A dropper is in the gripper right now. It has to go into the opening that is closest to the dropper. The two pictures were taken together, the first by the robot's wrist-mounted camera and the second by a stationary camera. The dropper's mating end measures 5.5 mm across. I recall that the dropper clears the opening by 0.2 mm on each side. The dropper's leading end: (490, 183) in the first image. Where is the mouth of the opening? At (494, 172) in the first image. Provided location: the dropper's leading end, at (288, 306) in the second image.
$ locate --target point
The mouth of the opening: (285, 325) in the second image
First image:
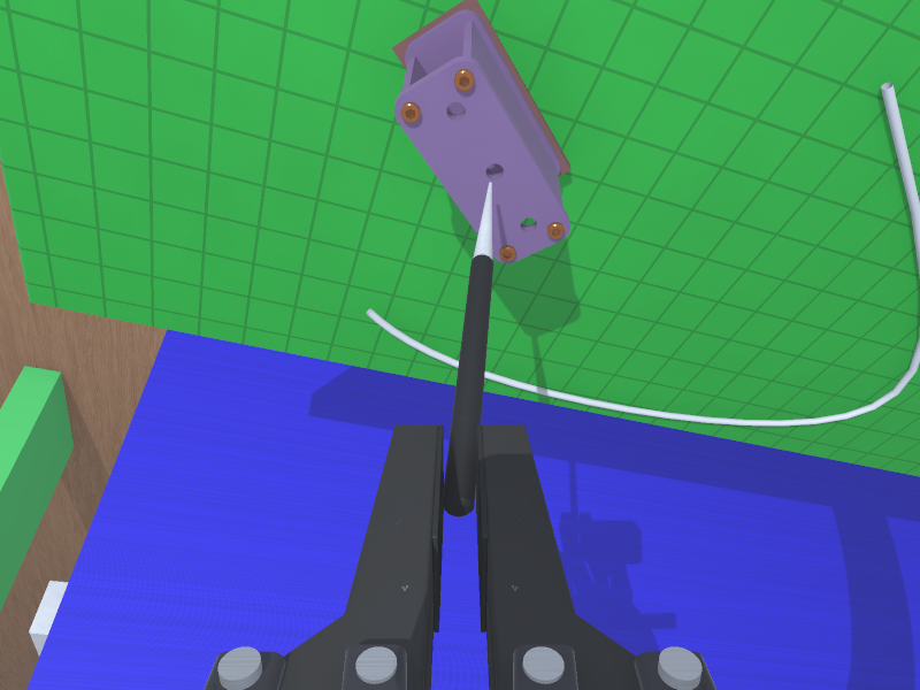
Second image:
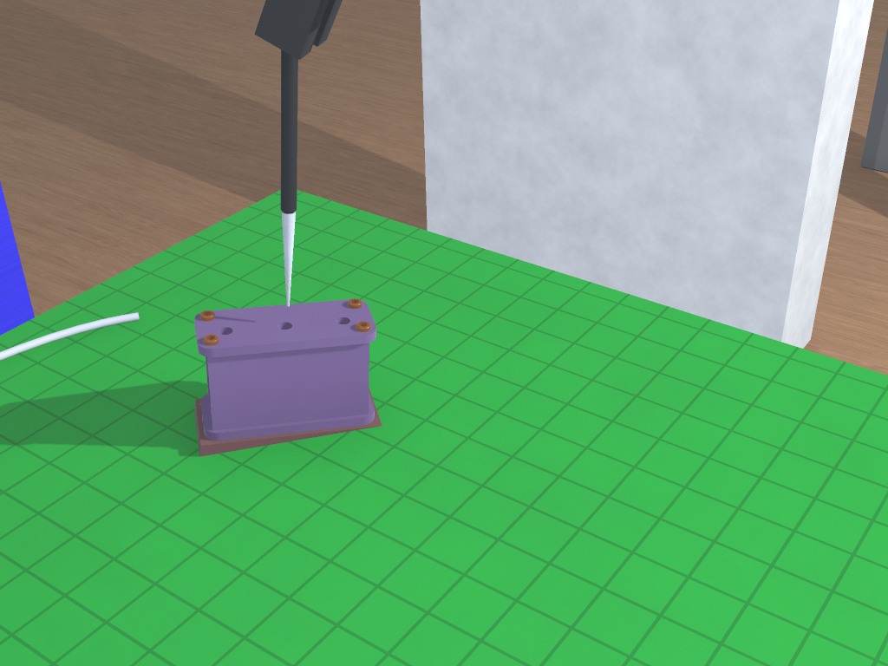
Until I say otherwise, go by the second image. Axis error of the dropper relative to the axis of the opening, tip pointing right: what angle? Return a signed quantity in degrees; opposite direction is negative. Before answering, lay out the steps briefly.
Tip at (288, 306)
50 mm back along its center line: (288, 191)
If it were straight, that would be at (285, 194)
The difference has a component of 3.7 px right
At about 2.59 px/mm, that's 3.7 / 2.59 = 1.4 mm
Its tail end leans asin(1.4 / 50) = 2° that way, so its tip points left
So: -2
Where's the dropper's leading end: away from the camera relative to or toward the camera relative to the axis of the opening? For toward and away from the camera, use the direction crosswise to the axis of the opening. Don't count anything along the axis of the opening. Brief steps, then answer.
The second image: tip at (288, 306), opening at (285, 325)
The first image: tip at (490, 183), opening at (494, 172)
Let g be the gap along the axis, d the offset away from the second image's camera, and s the offset to the right in the second image
s ≈ 1.4 mm
In the second image it looks 8.1 mm out along the axis: 0.86 g + 0.52 d = 8.1
In the first image it looks -1.5 mm across the axis (right is positive): -0.93 d - 0.36 s = -1.5
Solving: g = 8.8 mm, d = 1.1 mm
So: Away
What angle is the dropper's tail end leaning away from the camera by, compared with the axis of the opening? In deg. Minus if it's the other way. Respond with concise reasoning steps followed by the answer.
If it were straight, the dropper would be seen about 60° from end-on
It's seen about 63° from end-on
Its tail end leans 63 - 60 = 3° away from the camera, so its tip points toward the camera
So: 3
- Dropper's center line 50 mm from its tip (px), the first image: (480, 280)
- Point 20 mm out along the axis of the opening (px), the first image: (495, 204)
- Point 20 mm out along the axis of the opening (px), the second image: (283, 283)
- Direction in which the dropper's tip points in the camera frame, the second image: [-0.07, 0.88, 0.46]
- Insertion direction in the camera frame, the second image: [-0.05, 0.85, 0.52]
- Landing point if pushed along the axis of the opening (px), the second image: (288, 324)
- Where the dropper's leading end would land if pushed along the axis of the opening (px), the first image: (490, 169)
